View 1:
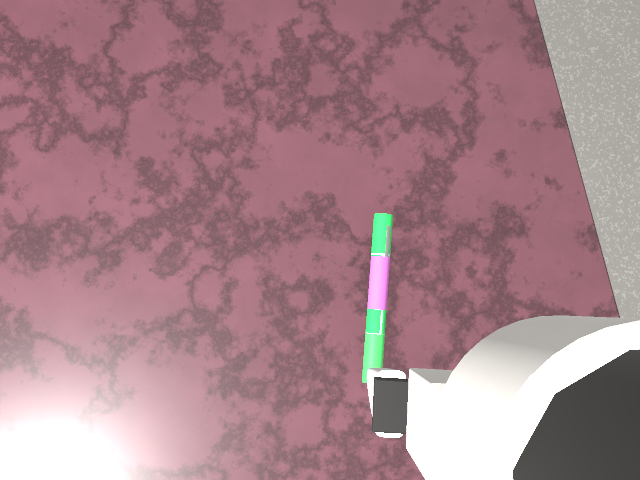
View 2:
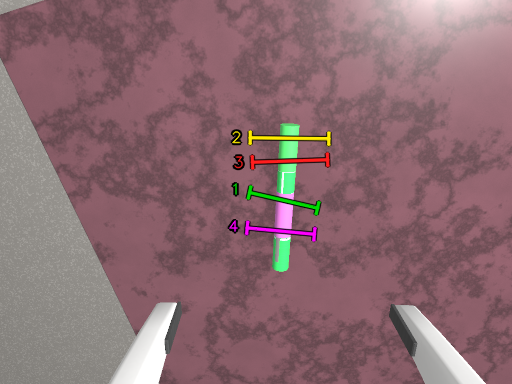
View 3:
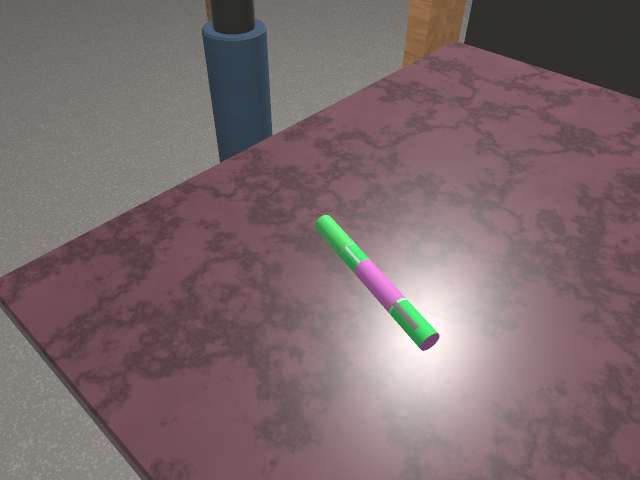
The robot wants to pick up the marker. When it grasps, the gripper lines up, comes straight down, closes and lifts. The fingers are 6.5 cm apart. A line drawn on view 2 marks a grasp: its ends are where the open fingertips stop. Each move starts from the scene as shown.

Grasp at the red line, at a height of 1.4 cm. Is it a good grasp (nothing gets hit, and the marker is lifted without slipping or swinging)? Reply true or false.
false

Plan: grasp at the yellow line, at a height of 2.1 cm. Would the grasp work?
No.

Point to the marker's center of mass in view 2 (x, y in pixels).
(284, 200)
